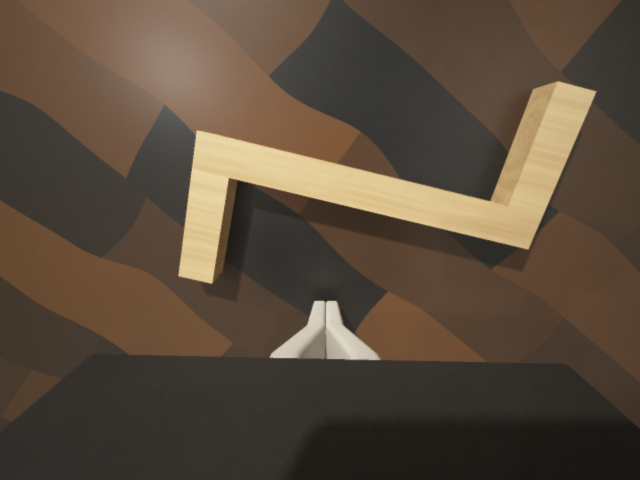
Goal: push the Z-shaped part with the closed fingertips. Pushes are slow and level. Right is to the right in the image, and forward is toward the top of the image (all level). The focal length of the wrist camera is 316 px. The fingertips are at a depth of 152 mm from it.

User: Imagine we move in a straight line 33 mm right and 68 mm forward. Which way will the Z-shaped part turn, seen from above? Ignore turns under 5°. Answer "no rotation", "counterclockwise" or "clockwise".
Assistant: counterclockwise

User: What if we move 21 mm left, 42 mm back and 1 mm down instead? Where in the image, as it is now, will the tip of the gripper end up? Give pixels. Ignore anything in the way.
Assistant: (284, 387)

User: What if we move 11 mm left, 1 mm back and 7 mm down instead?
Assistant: (304, 311)
